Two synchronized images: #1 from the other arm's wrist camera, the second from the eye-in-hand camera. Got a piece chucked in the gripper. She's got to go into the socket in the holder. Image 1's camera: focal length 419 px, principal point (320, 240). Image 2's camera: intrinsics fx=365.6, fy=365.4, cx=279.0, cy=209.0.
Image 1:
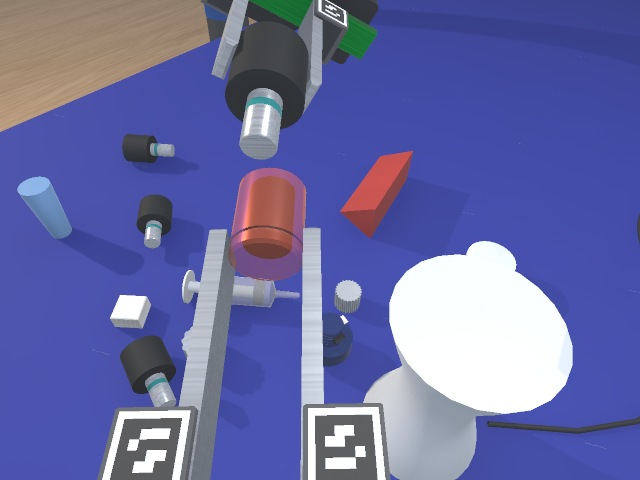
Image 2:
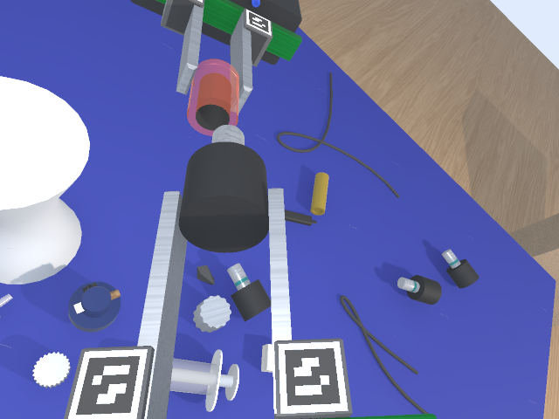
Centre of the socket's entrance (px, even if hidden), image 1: (272, 192)
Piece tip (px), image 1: (258, 147)
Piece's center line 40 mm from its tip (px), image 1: (270, 68)
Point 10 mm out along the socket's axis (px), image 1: (275, 170)
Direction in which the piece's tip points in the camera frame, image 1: [-0.04, 0.87, -0.48]
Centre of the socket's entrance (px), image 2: (212, 118)
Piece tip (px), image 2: (228, 137)
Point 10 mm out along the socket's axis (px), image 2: (211, 134)
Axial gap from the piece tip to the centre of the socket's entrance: 14.8 mm
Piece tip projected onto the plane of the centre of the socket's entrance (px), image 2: (229, 112)
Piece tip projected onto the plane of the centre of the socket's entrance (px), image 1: (253, 179)
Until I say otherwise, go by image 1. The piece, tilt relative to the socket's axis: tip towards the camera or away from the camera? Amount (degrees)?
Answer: Away, 7.5°
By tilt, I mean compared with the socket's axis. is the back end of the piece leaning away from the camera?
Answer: no
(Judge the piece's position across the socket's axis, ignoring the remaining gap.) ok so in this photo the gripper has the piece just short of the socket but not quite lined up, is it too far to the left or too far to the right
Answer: too far to the left
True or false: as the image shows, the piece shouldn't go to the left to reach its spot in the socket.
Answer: True
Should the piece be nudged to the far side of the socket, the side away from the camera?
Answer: Yes
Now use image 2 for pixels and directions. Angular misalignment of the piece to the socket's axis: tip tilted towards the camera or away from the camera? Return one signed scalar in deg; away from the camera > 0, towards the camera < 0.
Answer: +7.5
